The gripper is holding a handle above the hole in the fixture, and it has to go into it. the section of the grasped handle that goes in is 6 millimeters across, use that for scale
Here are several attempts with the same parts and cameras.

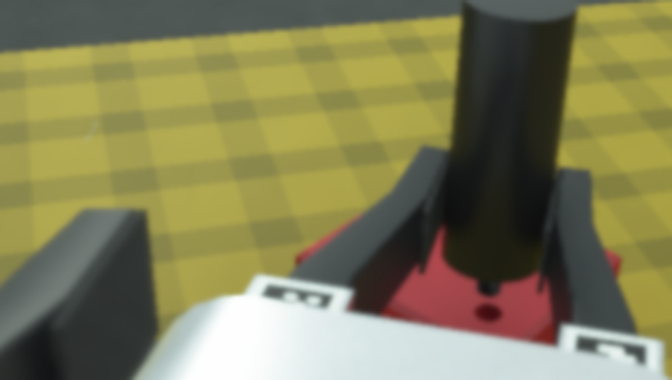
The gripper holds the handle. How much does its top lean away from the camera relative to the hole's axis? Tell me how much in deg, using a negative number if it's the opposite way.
+3.6
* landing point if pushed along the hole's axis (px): (485, 320)
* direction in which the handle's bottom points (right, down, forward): [-0.09, 0.87, 0.48]

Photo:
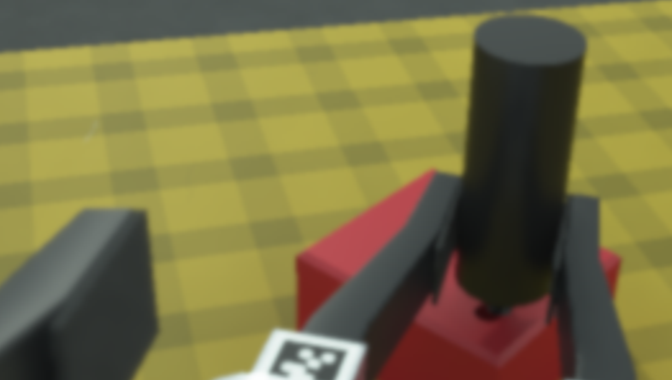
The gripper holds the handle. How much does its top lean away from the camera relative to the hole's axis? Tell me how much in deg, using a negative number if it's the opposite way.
0.0
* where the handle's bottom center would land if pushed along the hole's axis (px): (500, 309)
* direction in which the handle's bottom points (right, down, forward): [-0.08, 0.84, 0.53]

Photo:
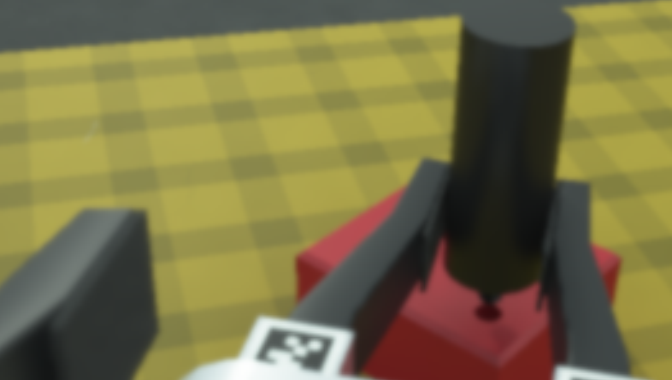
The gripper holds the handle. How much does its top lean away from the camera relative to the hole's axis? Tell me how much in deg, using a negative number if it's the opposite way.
0.0
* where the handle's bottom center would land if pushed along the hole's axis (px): (488, 312)
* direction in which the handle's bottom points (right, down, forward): [-0.08, 0.84, 0.53]

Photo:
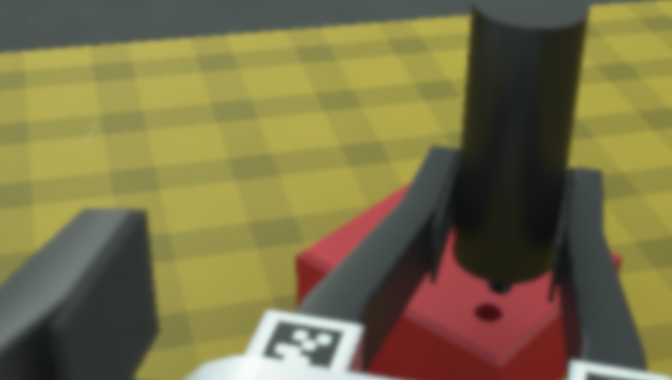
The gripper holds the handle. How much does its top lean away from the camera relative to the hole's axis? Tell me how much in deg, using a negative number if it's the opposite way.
0.0
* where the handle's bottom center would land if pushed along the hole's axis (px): (496, 320)
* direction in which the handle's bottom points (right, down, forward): [-0.08, 0.84, 0.53]

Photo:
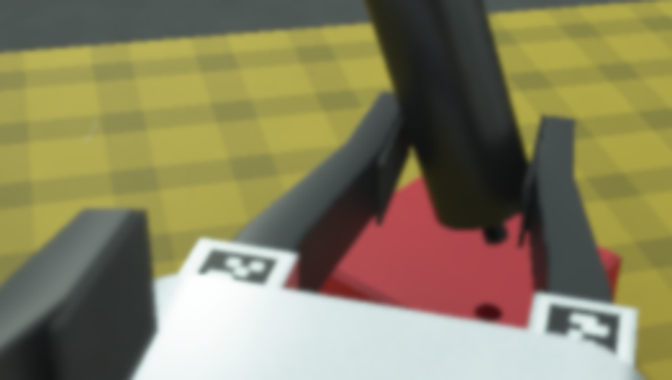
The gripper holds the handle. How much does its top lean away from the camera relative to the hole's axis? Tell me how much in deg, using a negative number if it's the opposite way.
+3.1
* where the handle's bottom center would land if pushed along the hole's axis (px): (489, 313)
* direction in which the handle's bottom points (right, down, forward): [0.26, 0.85, 0.45]
